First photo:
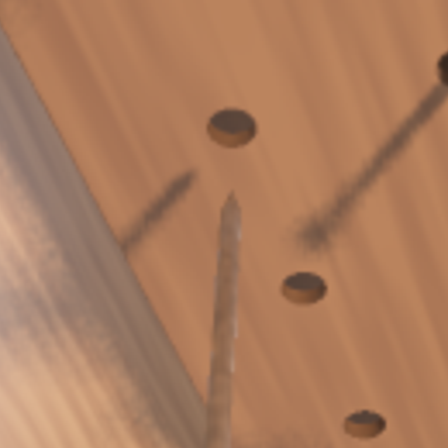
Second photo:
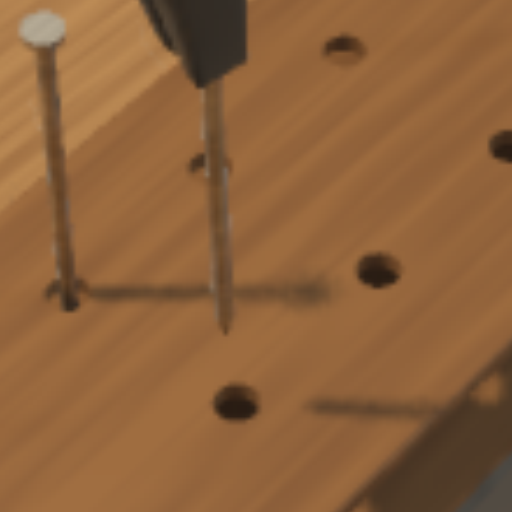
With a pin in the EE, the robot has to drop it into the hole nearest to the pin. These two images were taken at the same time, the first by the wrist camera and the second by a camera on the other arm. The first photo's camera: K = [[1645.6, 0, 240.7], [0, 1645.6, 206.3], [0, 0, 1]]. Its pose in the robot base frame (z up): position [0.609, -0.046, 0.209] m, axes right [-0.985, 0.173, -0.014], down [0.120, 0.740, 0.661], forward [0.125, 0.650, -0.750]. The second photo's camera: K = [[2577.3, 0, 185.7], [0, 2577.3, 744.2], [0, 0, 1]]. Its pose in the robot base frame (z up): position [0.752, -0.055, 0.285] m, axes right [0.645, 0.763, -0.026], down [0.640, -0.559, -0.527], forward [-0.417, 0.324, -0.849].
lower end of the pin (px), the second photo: (225, 334)
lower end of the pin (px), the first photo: (232, 192)
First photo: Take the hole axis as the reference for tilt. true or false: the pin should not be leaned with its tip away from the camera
true
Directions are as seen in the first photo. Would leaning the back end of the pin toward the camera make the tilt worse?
Yes
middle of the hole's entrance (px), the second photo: (237, 402)
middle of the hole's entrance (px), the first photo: (232, 128)
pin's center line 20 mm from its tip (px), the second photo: (217, 190)
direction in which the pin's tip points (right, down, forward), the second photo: [0.05, 0.50, 0.87]
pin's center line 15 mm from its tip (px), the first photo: (225, 306)
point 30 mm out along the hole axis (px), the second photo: (233, 184)
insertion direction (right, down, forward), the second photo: [0.03, 0.53, 0.85]
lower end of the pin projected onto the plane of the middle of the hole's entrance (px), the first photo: (234, 119)
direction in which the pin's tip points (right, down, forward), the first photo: [0.03, -0.63, 0.77]
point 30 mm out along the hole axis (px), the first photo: (225, 360)
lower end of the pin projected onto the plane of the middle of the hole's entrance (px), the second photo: (226, 405)
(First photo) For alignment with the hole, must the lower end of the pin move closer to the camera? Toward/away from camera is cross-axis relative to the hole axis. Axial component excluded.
no
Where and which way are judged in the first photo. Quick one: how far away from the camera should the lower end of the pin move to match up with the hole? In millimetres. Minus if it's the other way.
1.0
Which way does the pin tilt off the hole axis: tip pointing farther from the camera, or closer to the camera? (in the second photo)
farther
